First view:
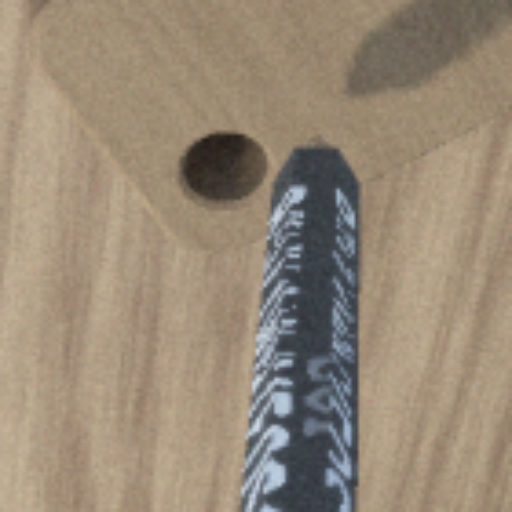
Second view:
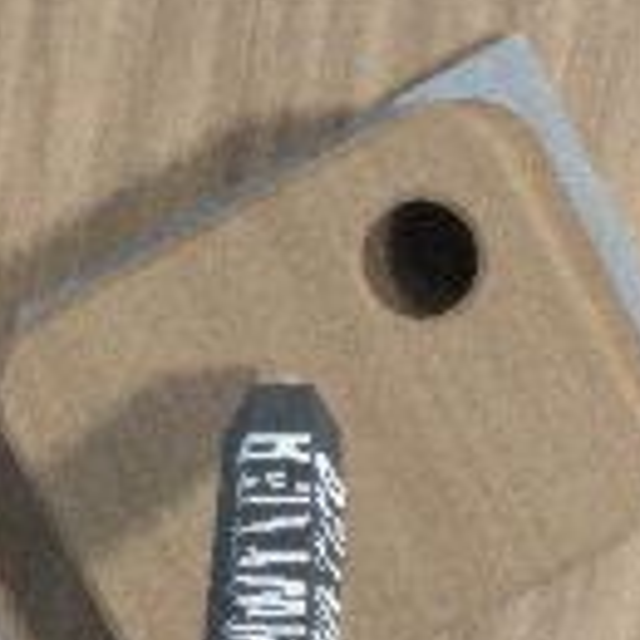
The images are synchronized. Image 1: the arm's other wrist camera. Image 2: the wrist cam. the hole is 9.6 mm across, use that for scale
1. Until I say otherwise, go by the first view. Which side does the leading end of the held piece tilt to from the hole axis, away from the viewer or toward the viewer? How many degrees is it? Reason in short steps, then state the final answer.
Leading end at x=319, y=139
50 mm back along its center line: x=308, y=333
If it were straight, that would be at x=376, y=444
The difference has a component of 106.8 px toward the viewer
At about 8.29 px/mm, that's 106.8 / 8.29 = 12.9 mm
Its back end leans asin(12.9 / 50) = 15° that way, so its leading end points away from the viewer
So: 15° away
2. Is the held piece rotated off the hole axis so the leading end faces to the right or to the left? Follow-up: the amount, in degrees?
5° right
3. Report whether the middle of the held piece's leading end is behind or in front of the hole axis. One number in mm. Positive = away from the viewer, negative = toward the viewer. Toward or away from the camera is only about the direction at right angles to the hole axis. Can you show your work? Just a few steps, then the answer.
Leading end at x=319, y=139, hole at x=226, y=171
Gap along the axis ≈ 7.6 mm
Pushed straight in, it lands at x=311, y=101
Its miss has a component of 55.8 px toward the viewer
Scale that way ≈ 7.43 px/mm
Offset = 55.8 / 7.43 = 7.5 mm
So: -7.5
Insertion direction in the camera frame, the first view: [-0.12, -0.67, 0.74]
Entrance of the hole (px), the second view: x=418, y=260
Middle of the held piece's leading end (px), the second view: x=286, y=373
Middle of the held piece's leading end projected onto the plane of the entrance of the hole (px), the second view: x=299, y=365
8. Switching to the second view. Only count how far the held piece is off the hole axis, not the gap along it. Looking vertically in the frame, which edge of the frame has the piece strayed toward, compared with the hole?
The bottom edge
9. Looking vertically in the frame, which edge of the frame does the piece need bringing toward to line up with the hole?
The top edge
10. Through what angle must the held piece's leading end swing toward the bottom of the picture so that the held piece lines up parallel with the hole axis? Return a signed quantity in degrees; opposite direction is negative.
14
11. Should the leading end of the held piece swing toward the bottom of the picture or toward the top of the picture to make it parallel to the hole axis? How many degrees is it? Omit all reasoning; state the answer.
14° down
